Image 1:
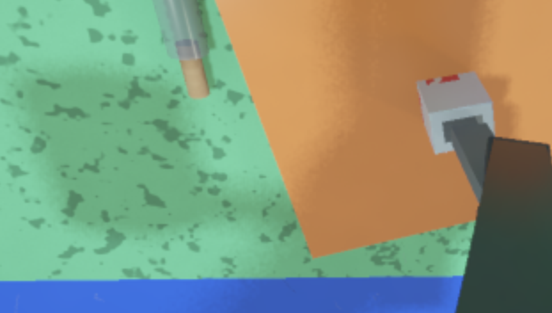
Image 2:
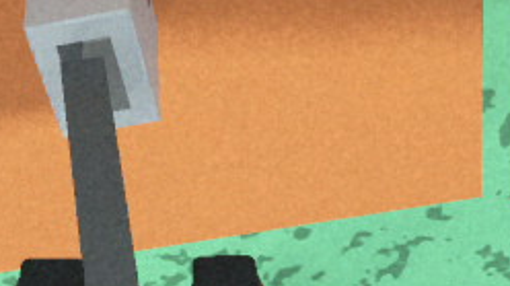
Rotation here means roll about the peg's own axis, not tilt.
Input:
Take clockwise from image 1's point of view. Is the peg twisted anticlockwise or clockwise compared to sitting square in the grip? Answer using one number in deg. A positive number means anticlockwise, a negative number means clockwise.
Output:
6
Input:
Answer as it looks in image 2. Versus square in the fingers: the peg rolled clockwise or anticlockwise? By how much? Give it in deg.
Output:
6° anticlockwise
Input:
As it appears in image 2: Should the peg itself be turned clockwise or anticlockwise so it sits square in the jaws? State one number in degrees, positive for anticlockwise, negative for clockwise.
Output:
-6
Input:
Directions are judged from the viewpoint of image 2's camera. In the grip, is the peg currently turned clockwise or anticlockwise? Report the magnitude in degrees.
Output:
6° anticlockwise
